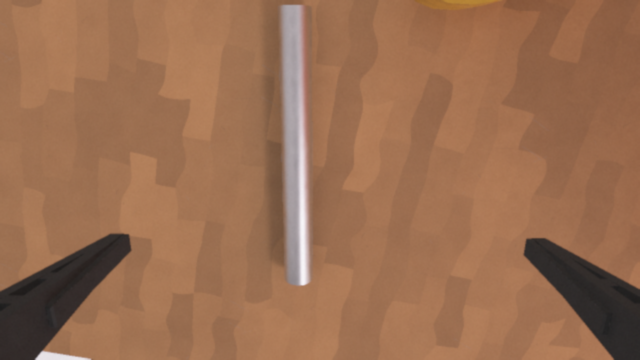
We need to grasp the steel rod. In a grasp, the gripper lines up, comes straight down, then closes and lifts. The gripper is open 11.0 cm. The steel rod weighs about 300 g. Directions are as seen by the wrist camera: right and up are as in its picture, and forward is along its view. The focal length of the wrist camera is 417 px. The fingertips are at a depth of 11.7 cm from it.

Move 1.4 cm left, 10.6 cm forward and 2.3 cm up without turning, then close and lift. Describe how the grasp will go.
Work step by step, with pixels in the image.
Open fingertips: (194, 169) and (400, 170)
Their height above the table: 2.6 cm
Way in: clear.
Between the pads: nothing. They close 0.9 cm short of it.
Answer: The fingers miss it, and close on air.
